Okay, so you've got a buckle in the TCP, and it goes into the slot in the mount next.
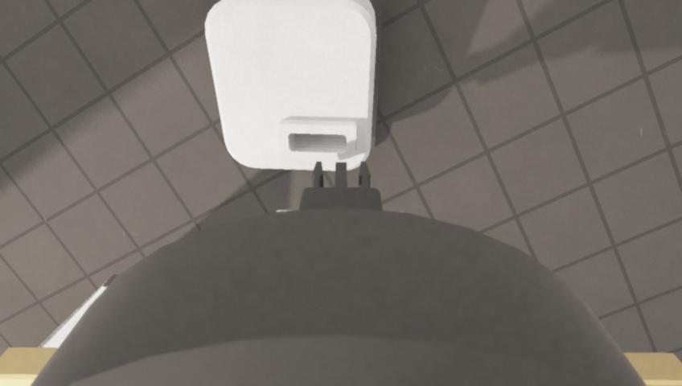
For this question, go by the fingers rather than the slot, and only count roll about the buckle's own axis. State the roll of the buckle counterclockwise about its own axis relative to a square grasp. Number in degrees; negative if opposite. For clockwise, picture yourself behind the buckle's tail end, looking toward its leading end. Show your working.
Across its leading end, its midline runs from (316, 168) to (365, 169)
Square in the fingers, that would run from (316, 168) to (365, 169)
So it's rolled about 0°
Final answer: 0

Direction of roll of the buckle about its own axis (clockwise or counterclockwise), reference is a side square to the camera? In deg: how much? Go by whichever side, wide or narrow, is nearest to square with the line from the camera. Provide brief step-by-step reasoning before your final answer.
Across its leading end, its midline runs from (316, 168) to (365, 169)
Square to the camera, that would run from (316, 168) to (365, 169)
So it's rolled about 0°
Final answer: 0 degrees

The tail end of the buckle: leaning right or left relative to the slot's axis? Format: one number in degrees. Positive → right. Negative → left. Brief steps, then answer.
Leading end at (341, 168)
20 mm back along its center line: (340, 199)
If it were straight, that would be at (337, 204)
The difference has a component of 2.8 px right
At about 3.46 px/mm, that's 2.8 / 3.46 = 0.8 mm
Its tail end leans asin(0.8 / 20) = 2° that way, so its leading end points left
Final answer: 2

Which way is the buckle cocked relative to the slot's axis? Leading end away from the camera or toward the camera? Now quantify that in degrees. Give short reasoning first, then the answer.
Leading end at (341, 168)
20 mm back along its center line: (340, 199)
If it were straight, that would be at (337, 204)
The difference has a component of 5.7 px toward the camera
At about 2.8 px/mm, that's 5.7 / 2.8 = 2.0 mm
Its tail end leans asin(2.0 / 20) = 6° that way, so its leading end points away from the camera
Final answer: away, 6 degrees

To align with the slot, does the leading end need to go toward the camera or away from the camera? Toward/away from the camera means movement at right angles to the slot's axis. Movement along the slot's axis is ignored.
toward

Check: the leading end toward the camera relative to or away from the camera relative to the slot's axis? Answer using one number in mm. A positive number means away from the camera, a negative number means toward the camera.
4.5
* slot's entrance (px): (317, 143)
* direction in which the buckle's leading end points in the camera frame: [0.01, -0.49, 0.87]
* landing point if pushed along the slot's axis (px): (342, 159)
